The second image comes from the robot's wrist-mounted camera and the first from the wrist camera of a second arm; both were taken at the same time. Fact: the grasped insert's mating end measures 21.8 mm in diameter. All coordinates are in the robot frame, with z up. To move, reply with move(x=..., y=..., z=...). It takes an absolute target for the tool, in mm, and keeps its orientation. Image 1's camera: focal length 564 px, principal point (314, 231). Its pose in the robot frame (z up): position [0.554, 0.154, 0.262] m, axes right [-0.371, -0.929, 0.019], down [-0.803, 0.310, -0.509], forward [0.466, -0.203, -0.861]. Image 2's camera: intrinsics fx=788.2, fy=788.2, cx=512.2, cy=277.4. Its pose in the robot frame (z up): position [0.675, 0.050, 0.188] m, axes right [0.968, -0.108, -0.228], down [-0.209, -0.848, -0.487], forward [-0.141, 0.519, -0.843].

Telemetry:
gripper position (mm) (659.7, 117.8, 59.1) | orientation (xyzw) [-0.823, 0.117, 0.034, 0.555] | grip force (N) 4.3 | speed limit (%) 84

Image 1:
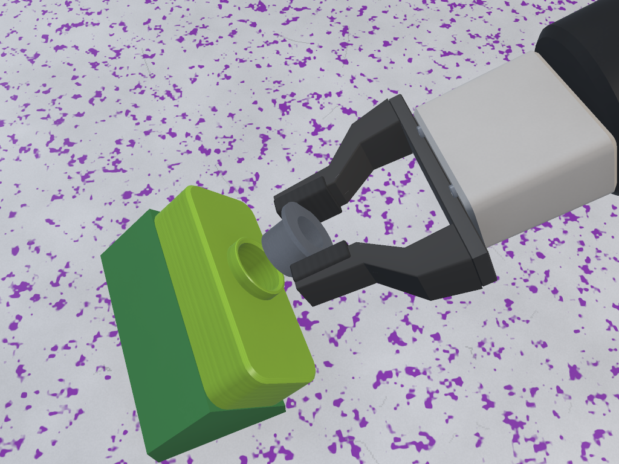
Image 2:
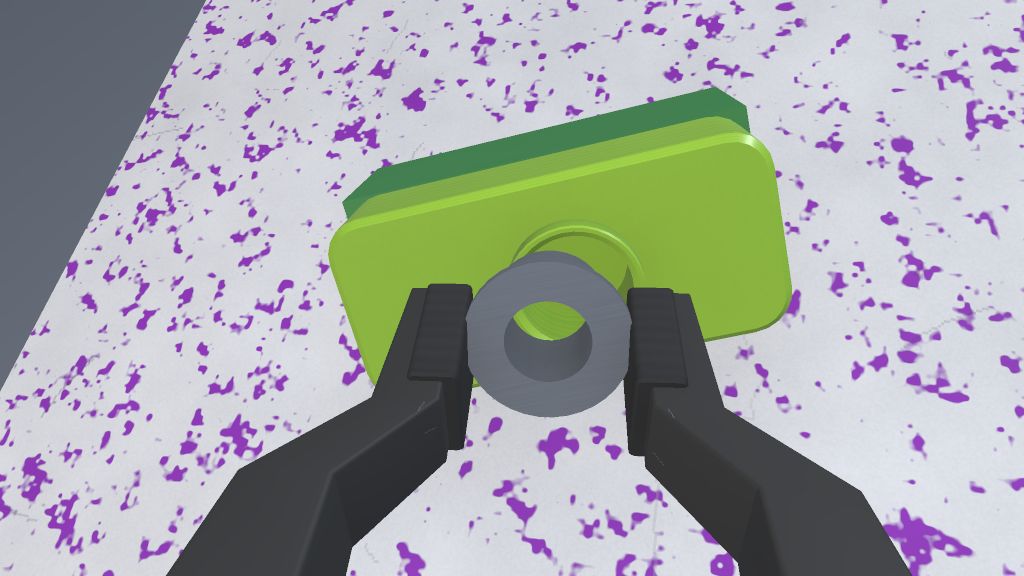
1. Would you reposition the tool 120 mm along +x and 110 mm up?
move(x=779.7, y=117.8, z=169.1)

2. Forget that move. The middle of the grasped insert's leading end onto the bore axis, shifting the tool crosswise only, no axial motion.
move(x=664.1, y=115.3, z=56.1)

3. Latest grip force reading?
4.3 N
